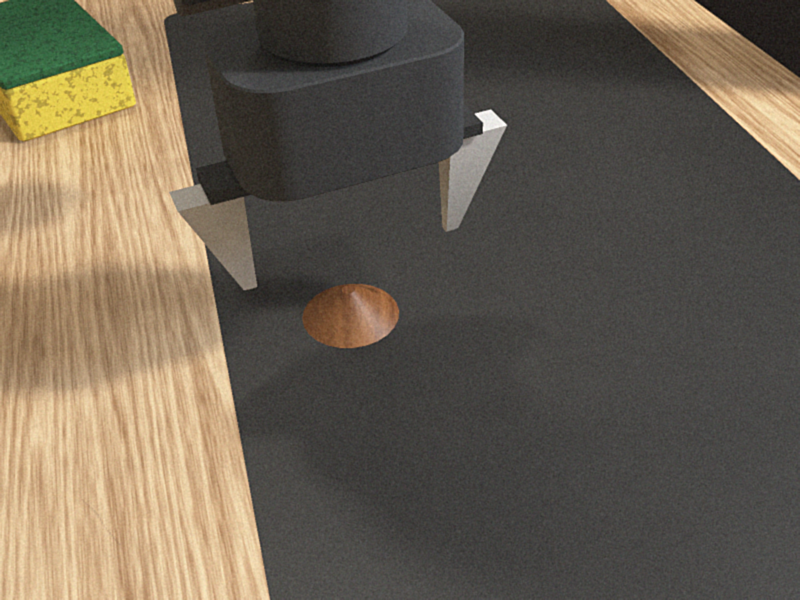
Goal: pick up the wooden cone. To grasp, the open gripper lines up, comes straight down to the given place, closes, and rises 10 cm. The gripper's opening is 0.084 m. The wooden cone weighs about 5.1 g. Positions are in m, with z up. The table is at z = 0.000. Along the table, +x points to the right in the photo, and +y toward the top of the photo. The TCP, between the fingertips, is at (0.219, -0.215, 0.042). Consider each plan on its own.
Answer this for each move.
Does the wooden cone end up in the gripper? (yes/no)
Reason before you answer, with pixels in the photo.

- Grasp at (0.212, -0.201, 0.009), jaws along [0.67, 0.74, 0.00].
Open fingertips: (273, 345) and (404, 251)
Their height above the table: 0.009 m
Way in: clear.
The fingers overlap it by 0.006 m from their tips.
They meet a corner or a slope.
That's too steep for friction to hold.
Answer: no

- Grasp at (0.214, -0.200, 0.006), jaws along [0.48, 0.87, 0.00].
Open fingertips: (295, 356) and (392, 247)
Their height above the table: 0.006 m
Way in: clear.
The fingers overlap it by 0.009 m from their tips.
They meet a corner or a slope.
That's too steep for friction to hold.
Answer: no
